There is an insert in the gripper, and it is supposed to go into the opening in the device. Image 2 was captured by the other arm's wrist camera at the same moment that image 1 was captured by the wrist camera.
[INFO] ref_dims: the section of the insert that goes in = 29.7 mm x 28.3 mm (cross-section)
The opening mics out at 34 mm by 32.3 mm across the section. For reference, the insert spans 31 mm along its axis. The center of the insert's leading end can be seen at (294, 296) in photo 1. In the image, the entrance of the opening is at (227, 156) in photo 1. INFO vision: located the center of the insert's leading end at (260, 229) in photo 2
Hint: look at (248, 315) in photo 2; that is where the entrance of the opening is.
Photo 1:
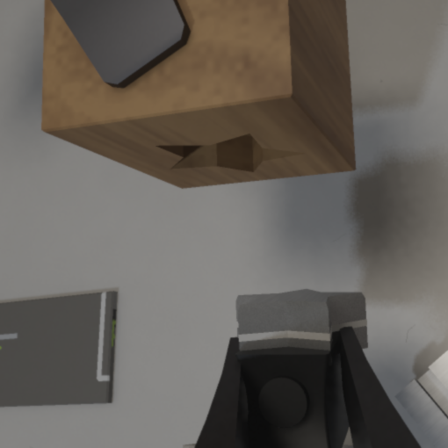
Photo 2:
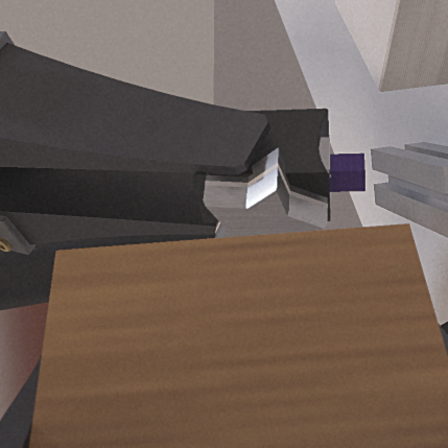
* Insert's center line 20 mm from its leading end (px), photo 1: (299, 388)
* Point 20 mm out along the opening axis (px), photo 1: (229, 244)
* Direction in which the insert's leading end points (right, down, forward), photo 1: [-0.05, -1.00, 0.03]
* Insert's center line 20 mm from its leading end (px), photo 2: (265, 166)
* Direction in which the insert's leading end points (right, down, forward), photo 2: [-0.09, 0.74, -0.67]
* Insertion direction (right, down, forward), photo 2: [0.05, 0.72, -0.70]
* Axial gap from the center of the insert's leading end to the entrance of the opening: 31.7 mm
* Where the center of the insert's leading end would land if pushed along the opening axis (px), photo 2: (273, 347)
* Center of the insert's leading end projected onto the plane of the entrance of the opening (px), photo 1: (288, 154)

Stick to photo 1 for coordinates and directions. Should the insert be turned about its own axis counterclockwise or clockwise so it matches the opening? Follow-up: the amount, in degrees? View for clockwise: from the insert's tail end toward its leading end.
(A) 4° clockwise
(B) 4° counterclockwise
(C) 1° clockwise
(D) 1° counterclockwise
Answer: B

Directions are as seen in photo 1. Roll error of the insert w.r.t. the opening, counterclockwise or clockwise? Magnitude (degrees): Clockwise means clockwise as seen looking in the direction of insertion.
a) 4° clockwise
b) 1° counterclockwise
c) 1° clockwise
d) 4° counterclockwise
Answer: a

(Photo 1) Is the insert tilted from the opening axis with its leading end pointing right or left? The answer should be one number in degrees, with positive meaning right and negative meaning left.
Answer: -1

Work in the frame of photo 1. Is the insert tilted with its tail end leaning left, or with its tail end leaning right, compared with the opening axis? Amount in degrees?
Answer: 1° right

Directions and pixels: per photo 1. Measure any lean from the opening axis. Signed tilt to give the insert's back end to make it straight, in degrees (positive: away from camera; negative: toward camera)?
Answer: -8°

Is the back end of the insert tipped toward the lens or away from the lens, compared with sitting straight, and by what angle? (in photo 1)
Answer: Away from the lens, 8°

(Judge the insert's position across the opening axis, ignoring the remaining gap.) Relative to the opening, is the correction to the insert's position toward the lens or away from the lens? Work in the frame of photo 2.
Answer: Toward the lens

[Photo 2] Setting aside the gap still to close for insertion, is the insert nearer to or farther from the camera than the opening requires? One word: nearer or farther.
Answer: farther
